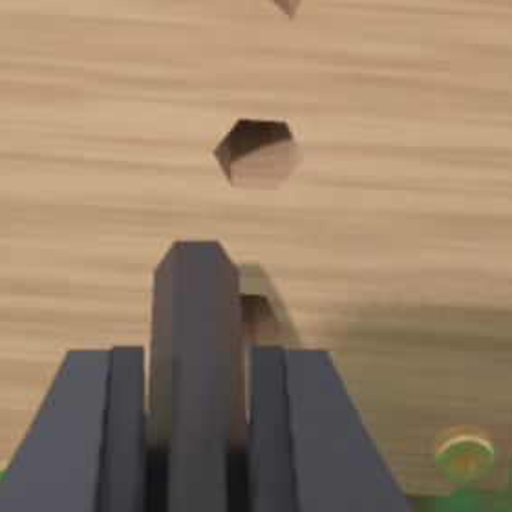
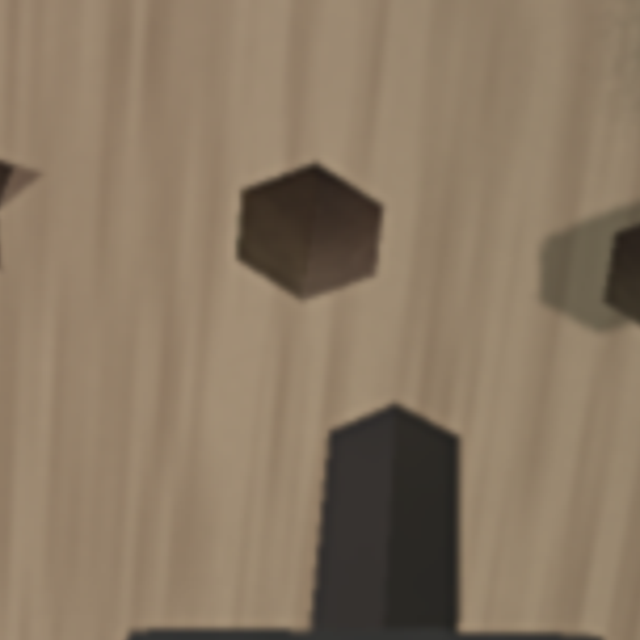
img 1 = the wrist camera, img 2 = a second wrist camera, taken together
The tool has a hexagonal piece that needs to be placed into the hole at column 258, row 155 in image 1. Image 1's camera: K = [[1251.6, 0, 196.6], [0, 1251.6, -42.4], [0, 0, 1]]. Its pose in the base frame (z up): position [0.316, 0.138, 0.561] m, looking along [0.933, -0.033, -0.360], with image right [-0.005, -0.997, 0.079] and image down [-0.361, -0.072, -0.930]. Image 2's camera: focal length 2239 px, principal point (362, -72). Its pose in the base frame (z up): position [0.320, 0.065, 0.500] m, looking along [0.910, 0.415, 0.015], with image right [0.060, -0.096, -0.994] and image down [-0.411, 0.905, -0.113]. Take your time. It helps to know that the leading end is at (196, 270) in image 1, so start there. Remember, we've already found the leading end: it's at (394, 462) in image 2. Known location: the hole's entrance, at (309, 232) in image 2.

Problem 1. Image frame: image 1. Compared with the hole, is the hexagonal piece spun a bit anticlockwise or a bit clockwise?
anticlockwise

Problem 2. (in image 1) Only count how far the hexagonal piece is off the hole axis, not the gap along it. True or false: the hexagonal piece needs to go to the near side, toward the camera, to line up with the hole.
True
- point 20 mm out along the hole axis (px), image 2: (271, 481)

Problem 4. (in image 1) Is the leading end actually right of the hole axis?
no
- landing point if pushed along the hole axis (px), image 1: (195, 201)
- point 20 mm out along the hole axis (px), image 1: (271, 286)
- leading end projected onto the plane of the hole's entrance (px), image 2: (403, 332)
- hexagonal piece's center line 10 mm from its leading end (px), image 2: (386, 606)
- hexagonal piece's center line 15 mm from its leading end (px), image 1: (196, 391)
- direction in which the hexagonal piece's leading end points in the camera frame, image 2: [0.05, -0.41, 0.91]

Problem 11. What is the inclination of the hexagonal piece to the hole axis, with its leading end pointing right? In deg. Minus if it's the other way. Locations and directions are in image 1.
0

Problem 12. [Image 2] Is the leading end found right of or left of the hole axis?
right

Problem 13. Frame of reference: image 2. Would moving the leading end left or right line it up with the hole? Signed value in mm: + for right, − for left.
-5
